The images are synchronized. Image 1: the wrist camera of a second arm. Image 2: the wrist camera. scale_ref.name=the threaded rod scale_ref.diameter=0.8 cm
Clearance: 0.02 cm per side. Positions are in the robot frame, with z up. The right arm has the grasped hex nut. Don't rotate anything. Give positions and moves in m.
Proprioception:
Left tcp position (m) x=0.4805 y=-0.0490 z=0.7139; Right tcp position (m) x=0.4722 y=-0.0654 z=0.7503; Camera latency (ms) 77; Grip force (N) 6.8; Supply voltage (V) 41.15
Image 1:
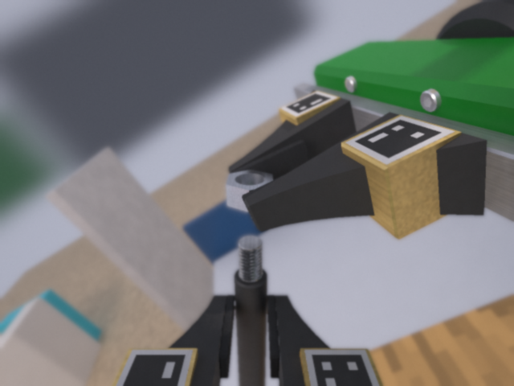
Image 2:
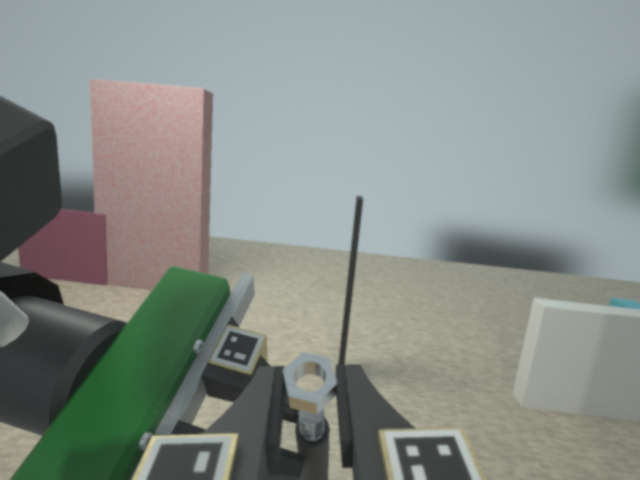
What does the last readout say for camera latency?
77 ms

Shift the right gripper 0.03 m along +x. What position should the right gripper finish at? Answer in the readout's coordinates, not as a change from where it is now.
x=0.5022 y=-0.0654 z=0.7503
